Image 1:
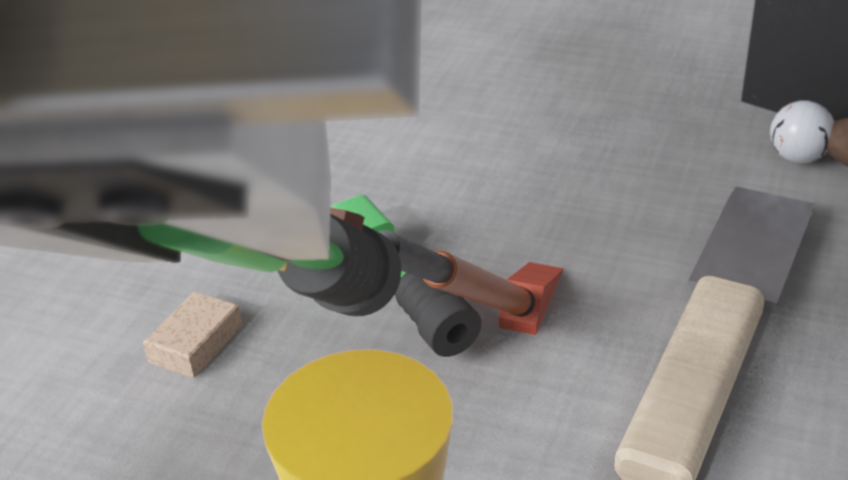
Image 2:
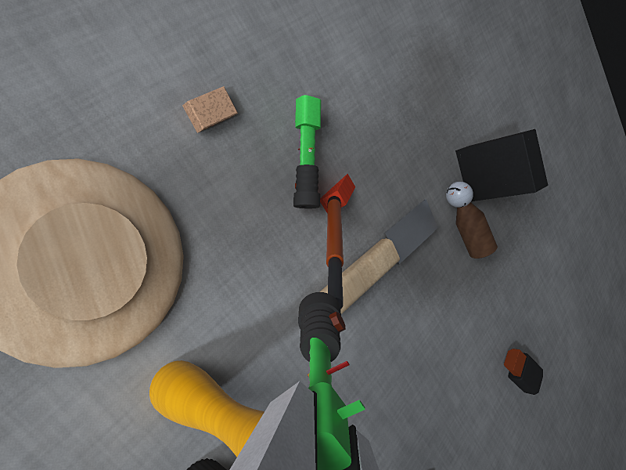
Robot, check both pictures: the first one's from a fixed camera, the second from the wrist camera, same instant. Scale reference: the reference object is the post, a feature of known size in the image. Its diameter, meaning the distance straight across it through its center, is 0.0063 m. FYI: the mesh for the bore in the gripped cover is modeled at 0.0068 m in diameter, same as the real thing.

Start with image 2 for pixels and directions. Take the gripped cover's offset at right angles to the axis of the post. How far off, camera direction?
0.7 mm too far from the camera.

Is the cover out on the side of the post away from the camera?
Yes

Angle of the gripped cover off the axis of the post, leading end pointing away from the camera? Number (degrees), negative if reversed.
0

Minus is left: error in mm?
-6.2 mm

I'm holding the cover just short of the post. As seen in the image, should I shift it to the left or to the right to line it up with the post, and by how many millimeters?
To the right, 6.2 mm

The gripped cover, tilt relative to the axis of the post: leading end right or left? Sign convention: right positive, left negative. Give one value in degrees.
-2

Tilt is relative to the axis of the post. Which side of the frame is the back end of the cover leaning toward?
Right
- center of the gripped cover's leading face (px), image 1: (359, 272)
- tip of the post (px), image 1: (384, 247)
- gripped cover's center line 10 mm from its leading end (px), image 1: (341, 264)
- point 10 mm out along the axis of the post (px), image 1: (366, 240)
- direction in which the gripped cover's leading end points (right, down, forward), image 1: [0.25, 0.16, 0.95]
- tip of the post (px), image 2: (335, 304)
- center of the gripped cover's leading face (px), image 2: (319, 309)
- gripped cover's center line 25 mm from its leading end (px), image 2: (320, 349)
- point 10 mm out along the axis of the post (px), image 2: (335, 318)
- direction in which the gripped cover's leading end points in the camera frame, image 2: [0.00, -0.39, 0.92]
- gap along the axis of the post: 3.2 mm
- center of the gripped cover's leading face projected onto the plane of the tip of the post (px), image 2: (319, 305)
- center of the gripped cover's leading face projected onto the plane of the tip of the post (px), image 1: (364, 274)

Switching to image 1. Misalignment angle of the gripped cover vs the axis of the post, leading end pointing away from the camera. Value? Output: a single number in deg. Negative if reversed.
1
